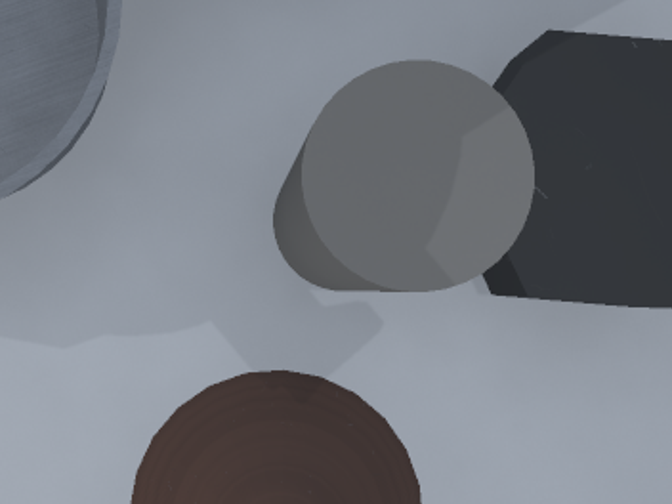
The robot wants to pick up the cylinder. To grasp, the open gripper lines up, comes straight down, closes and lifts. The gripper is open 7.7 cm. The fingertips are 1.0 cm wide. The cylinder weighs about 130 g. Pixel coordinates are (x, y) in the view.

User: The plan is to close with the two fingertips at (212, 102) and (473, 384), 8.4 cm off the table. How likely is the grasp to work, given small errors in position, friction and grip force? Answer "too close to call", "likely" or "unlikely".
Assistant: too close to call
